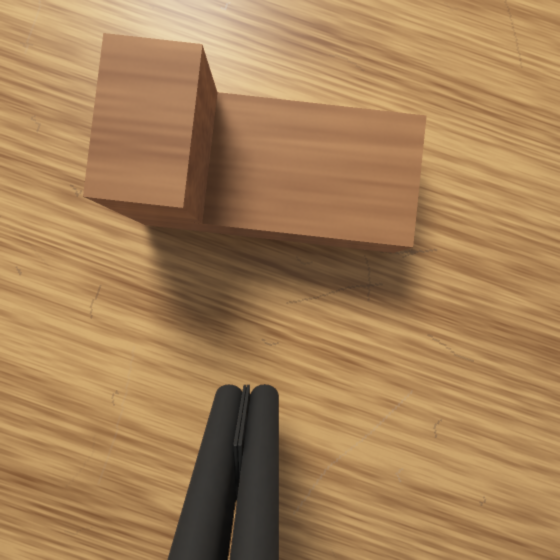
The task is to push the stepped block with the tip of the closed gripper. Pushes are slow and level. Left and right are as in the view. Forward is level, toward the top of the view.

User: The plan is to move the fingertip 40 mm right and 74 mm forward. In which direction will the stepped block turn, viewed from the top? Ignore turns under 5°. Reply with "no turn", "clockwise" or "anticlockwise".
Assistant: anticlockwise
